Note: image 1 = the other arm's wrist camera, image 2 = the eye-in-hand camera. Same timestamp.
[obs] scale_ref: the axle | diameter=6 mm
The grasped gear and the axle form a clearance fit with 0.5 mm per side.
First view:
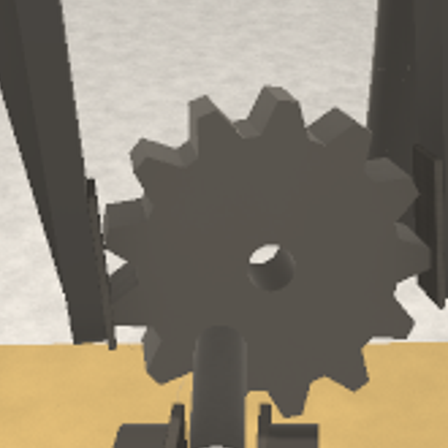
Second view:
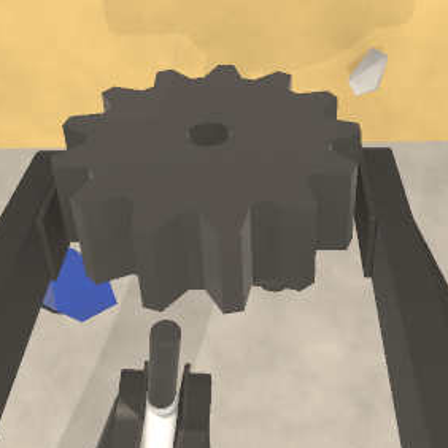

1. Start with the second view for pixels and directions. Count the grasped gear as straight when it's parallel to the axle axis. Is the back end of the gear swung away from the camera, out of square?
Yes
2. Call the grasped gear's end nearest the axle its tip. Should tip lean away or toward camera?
away
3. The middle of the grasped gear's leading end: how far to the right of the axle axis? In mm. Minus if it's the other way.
6.6
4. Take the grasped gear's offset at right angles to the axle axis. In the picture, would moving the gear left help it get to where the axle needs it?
Yes
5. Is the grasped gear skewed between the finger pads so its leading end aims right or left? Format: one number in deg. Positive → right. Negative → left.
0
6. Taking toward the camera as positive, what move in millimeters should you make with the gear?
5.4 mm
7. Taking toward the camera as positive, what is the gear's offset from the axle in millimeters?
-5.4 mm
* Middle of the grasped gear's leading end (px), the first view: (271, 268)
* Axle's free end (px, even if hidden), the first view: (220, 344)
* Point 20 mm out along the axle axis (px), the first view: (222, 270)
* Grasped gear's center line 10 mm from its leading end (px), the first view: (261, 250)
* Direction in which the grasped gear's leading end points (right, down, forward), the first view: [0.19, 0.37, -0.91]
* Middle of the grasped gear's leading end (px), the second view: (213, 206)
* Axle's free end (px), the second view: (165, 331)
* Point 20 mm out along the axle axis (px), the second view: (169, 268)
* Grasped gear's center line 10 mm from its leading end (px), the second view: (210, 157)
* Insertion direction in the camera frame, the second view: [-0.14, 0.75, 0.65]
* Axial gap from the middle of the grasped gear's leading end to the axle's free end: 30.8 mm
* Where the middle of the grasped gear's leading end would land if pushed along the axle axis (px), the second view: (201, 309)
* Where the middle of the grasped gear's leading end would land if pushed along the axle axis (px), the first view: (277, 379)
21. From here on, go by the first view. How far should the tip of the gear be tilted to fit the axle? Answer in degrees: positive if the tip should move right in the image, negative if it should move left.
-7°
